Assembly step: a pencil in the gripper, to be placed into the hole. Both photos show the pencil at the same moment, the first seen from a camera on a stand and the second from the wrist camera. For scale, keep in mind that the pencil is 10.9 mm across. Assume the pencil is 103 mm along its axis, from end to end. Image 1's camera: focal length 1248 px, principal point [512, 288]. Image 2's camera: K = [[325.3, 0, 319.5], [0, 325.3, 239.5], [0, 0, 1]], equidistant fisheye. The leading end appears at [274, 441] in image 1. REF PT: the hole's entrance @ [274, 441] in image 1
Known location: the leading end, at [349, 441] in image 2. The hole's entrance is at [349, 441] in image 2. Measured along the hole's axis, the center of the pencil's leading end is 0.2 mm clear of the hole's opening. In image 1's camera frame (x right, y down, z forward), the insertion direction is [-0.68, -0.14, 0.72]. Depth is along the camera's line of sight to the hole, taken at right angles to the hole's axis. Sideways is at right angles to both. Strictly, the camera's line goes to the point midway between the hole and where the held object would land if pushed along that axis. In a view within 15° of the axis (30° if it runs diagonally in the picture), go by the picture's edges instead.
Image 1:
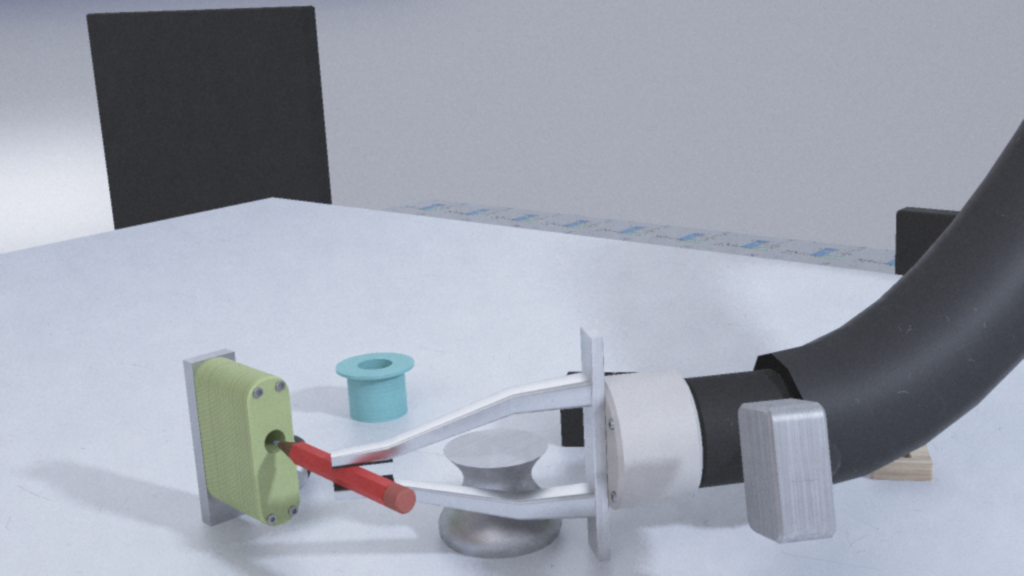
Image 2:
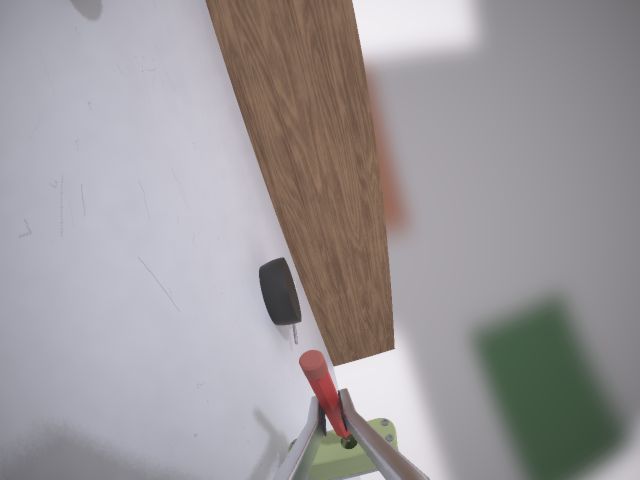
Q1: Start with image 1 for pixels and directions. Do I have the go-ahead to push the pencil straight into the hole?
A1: Yes. It's lined up and straight, so guide it straight in.

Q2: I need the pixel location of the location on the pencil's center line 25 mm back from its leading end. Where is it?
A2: [303, 454]

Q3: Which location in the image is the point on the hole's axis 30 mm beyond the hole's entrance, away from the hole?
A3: [310, 456]

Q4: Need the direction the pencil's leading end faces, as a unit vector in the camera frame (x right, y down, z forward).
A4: [-0.67, -0.15, 0.73]

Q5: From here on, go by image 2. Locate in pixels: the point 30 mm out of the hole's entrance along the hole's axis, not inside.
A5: [341, 426]

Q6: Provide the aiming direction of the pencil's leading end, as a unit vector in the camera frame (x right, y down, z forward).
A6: [0.23, 0.81, 0.54]

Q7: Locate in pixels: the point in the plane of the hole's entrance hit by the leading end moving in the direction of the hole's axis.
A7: [349, 441]

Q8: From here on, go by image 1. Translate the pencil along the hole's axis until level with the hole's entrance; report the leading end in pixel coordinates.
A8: [274, 441]

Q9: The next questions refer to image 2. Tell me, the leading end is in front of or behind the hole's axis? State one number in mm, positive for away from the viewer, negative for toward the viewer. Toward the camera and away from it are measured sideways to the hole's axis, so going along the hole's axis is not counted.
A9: 0.3
